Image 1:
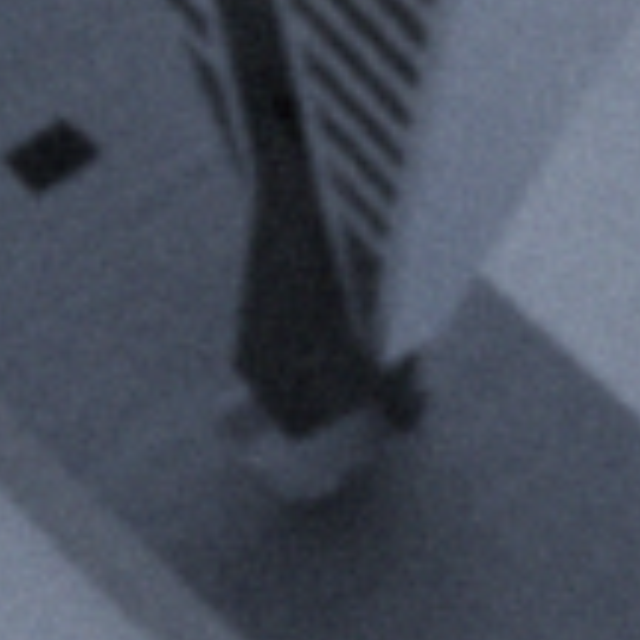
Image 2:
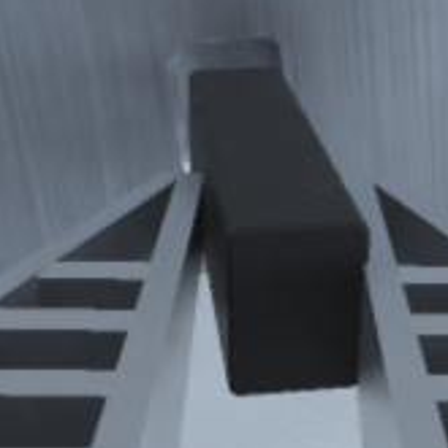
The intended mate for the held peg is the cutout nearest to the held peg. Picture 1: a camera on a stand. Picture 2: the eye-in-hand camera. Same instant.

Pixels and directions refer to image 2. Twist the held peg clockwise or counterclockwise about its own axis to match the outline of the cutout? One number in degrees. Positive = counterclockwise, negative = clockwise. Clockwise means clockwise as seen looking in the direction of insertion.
+7
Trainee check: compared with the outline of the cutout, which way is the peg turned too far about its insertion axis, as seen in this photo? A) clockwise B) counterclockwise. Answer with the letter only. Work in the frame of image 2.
A
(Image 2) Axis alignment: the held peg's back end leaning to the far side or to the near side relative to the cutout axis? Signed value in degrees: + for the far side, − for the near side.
-2
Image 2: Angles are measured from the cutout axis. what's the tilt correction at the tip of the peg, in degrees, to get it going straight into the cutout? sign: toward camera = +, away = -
+2°
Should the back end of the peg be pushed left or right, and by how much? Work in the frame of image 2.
Left, 7°
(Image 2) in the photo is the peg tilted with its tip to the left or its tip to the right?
left
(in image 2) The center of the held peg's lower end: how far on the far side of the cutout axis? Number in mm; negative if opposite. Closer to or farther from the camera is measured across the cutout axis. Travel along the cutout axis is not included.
0
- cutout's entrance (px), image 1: (322, 410)
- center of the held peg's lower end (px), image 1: (324, 370)
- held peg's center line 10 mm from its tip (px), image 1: (336, 297)
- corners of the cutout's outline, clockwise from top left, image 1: (210, 416), (345, 323), (434, 405), (299, 500)
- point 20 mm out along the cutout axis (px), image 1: (320, 246)
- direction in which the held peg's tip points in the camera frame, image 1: [-0.13, 0.62, 0.77]
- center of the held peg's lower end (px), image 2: (235, 128)
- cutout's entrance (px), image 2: (233, 108)
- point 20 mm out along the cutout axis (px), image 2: (231, 196)
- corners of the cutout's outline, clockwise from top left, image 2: (171, 49), (279, 37), (293, 165), (190, 176)
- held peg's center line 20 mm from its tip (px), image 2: (266, 218)
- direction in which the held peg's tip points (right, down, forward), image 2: [-0.15, -0.34, 0.93]
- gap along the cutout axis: 5 mm
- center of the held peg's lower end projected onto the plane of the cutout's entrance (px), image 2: (236, 108)
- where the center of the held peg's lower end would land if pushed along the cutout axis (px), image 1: (324, 412)
